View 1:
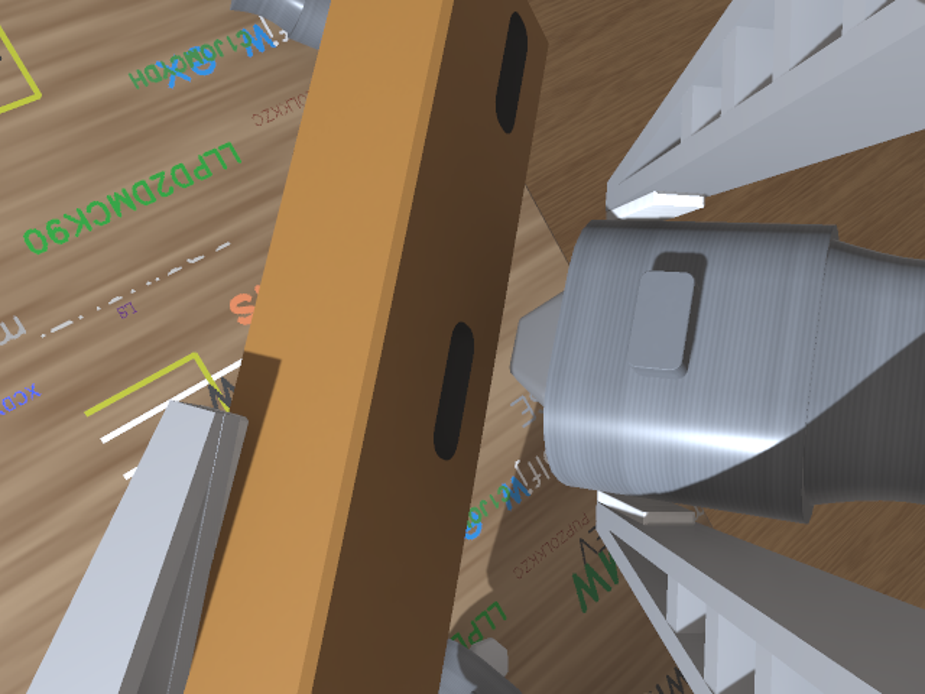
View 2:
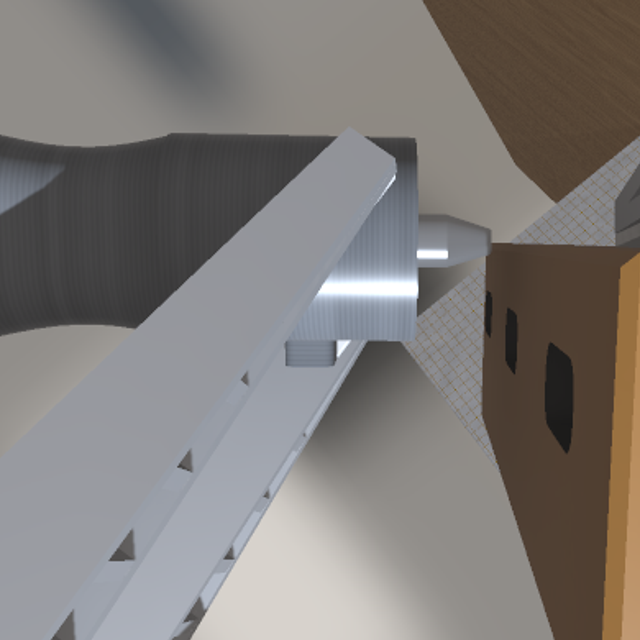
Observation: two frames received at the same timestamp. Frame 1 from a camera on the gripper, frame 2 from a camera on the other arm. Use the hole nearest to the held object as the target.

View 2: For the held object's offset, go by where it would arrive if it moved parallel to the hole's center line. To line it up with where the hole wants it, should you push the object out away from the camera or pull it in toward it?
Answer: Pull in
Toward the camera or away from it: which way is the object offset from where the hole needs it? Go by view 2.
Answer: Away
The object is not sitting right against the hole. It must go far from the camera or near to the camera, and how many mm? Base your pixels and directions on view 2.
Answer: Near to the camera, by 9 mm.
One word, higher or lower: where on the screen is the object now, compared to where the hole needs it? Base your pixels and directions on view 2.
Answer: higher
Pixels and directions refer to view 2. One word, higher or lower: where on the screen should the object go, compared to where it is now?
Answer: lower
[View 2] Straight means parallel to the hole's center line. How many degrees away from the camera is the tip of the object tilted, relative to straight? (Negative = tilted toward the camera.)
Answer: 3°
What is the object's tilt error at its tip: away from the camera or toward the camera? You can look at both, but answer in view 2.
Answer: The tip is off by 3° away from the camera.
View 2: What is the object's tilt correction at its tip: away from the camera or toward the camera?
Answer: The tip needs 3° toward the camera.
